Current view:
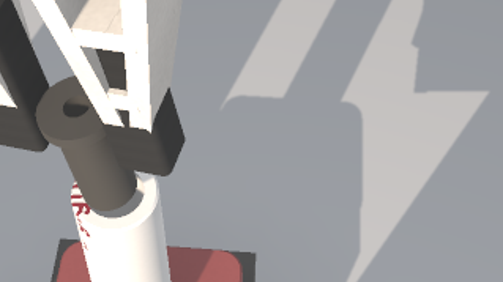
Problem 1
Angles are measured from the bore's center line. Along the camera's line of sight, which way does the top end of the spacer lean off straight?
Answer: Away from the camera

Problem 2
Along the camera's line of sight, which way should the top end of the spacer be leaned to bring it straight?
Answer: Toward the camera

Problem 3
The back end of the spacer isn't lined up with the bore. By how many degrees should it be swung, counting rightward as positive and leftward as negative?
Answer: +7.0°

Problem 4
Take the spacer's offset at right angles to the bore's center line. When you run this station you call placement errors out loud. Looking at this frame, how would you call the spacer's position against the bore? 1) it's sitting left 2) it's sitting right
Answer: 1

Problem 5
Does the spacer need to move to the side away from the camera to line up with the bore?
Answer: Yes
